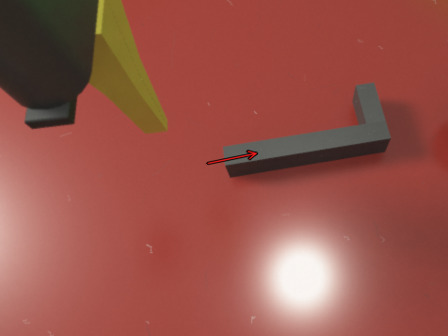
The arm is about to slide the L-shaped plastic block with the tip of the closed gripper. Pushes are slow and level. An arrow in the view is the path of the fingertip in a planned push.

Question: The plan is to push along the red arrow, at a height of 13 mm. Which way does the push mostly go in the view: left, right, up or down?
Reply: right

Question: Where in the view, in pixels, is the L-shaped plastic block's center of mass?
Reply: [321, 140]

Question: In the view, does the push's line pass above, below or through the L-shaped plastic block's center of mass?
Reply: Through it

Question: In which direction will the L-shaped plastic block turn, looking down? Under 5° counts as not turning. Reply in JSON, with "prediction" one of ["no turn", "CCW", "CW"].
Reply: {"prediction": "no turn"}
